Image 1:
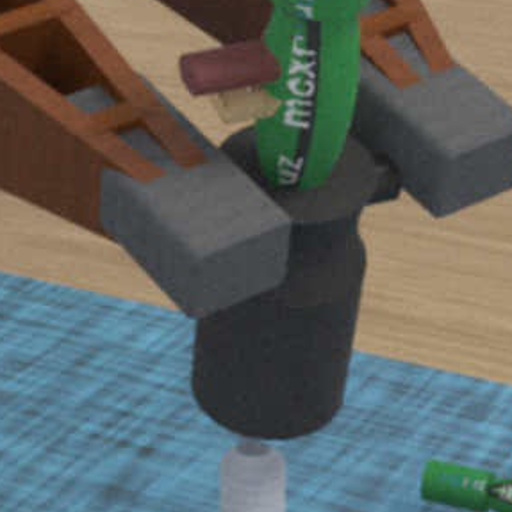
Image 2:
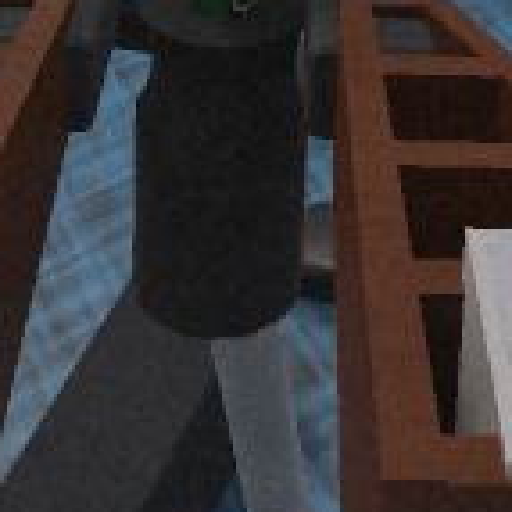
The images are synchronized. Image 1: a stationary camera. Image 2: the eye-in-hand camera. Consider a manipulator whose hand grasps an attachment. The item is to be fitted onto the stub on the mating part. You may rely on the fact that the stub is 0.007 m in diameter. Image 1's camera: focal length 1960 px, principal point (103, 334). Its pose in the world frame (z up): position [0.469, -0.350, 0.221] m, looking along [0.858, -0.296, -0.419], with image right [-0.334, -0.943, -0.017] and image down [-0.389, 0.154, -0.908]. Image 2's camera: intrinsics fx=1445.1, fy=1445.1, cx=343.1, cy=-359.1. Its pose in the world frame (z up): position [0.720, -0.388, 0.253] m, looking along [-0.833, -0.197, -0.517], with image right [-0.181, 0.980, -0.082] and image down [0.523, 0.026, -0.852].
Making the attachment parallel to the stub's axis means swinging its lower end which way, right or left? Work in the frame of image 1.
right
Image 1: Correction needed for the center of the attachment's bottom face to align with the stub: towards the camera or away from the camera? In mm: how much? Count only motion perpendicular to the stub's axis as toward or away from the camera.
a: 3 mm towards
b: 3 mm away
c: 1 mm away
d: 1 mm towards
d
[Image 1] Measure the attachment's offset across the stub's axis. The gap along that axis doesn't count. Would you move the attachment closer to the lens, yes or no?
Yes
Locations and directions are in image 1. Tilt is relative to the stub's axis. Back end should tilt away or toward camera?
away
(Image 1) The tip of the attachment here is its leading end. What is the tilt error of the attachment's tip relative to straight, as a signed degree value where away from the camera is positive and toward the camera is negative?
+19°
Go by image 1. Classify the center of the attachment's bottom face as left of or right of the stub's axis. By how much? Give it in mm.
right, 1 mm
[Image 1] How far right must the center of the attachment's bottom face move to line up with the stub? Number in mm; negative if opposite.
-1
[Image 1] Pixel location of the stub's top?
(253, 448)
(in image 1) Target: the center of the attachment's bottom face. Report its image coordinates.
(267, 386)
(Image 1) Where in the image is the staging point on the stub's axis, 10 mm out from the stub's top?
(254, 363)
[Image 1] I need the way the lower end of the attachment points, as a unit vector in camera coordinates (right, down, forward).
[-0.03, 0.72, 0.70]
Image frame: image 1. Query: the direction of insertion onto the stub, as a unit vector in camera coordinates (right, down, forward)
[0.02, 0.91, 0.42]
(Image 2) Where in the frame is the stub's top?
(243, 324)
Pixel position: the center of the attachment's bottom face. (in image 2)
(217, 282)
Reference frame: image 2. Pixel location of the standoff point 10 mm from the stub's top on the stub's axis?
(231, 261)
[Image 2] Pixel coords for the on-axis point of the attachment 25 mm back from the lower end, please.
(224, 48)
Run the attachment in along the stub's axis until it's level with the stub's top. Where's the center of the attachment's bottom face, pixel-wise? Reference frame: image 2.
(226, 326)
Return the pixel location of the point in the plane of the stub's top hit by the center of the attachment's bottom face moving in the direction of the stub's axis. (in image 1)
(266, 444)
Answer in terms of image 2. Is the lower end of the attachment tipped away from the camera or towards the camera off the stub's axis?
towards
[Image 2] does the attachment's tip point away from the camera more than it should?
no
